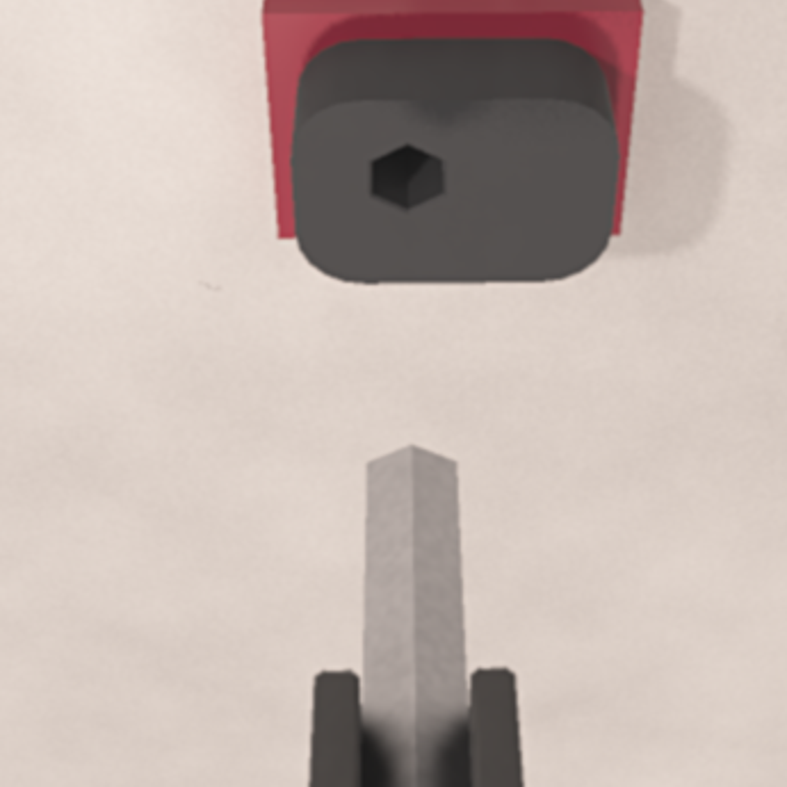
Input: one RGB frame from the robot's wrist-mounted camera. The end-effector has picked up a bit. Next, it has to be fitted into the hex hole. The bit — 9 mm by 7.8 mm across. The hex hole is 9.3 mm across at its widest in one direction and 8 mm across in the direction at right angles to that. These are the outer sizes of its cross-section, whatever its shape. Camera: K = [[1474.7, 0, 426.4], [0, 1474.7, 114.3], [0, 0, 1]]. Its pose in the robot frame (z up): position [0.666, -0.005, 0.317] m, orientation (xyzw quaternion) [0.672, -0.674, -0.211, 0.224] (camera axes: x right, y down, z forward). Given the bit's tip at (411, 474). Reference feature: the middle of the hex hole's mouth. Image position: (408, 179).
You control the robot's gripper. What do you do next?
It's lined up and straight, so guide it straight in.

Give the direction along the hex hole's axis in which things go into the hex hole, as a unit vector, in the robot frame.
[0.00, 0.00, -1.00]

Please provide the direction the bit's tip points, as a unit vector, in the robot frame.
[-0.01, 0.00, -1.00]

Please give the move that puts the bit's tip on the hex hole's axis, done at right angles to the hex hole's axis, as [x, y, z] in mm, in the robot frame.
[0.0, 0.0, 0.0]

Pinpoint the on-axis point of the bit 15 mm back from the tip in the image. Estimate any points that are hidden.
(413, 622)

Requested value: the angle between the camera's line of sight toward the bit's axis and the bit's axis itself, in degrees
49

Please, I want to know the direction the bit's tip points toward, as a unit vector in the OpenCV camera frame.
[-0.02, -0.58, 0.82]

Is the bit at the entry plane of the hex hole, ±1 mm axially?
No

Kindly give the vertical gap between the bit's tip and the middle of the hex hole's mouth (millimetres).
41.6

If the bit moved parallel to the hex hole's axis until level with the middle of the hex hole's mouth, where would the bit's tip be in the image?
(408, 179)

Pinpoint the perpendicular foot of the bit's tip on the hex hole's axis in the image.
(411, 474)
